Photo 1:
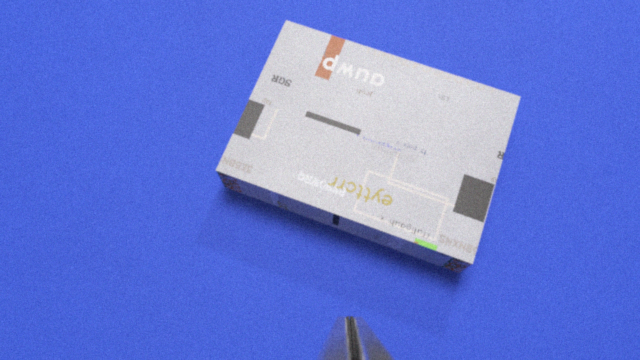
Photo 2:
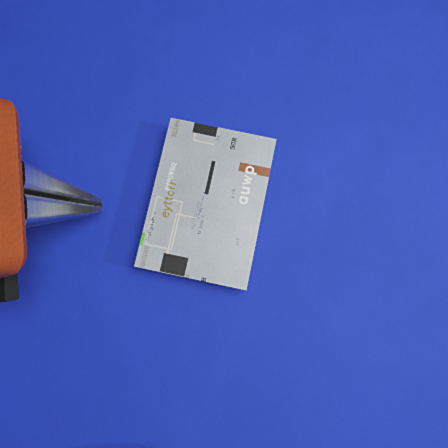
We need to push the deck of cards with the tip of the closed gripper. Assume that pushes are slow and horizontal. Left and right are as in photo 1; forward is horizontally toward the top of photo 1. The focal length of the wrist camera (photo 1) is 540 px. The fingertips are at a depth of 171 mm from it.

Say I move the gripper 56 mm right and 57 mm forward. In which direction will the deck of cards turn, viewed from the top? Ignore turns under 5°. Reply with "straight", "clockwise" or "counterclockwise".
counterclockwise
